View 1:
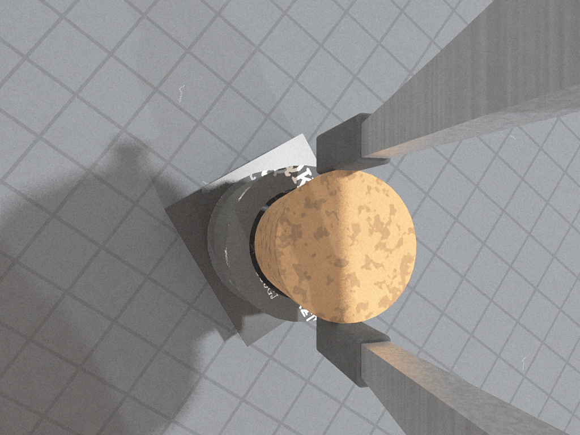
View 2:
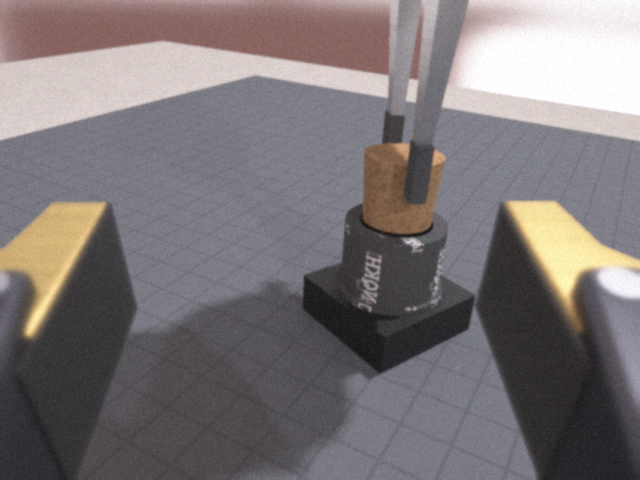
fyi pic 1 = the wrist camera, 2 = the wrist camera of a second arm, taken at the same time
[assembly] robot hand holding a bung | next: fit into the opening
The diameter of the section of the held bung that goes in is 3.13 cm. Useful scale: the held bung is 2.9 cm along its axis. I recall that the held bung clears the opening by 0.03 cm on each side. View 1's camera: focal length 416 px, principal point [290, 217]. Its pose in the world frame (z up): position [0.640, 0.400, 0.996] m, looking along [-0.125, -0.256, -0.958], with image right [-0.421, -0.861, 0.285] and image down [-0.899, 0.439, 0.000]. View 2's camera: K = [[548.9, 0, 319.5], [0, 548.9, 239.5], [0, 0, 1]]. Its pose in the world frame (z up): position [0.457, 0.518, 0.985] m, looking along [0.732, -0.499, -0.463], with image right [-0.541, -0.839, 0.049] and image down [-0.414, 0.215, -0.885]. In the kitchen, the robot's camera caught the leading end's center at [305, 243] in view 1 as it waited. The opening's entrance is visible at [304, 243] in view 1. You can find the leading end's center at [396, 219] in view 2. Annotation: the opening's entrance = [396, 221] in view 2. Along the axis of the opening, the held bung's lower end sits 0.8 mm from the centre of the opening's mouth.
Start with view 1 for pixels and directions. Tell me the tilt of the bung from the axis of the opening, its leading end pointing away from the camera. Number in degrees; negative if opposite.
0.0
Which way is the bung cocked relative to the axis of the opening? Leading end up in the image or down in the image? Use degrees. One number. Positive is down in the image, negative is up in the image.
2.4
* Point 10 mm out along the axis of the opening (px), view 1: [316, 245]
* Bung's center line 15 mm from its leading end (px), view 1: [325, 244]
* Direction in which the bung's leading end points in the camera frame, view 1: [-0.29, 0.04, 0.96]
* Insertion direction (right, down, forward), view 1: [-0.29, 0.00, 0.96]
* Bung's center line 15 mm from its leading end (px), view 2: [400, 186]
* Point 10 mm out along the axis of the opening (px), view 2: [399, 199]
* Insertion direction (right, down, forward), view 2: [-0.05, 0.88, 0.46]
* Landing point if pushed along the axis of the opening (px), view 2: [396, 221]
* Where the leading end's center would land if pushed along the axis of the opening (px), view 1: [304, 243]
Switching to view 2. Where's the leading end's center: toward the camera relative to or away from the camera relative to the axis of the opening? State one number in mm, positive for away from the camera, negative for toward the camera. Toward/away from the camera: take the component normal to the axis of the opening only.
0.1
